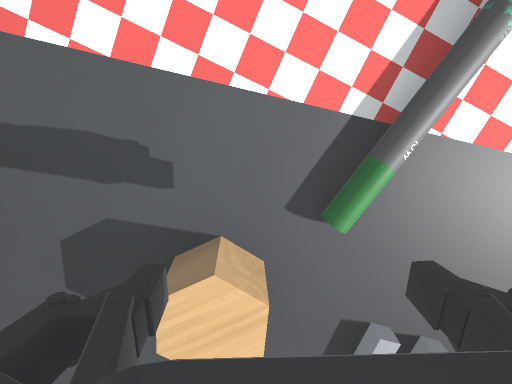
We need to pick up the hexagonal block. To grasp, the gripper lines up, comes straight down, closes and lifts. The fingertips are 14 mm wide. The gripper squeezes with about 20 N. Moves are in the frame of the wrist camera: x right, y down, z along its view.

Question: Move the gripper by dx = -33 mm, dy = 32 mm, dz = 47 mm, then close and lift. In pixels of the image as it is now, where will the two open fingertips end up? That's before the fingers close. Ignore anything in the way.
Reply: [130, 317] and [294, 313]

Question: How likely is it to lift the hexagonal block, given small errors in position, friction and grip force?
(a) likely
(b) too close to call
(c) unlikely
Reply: a
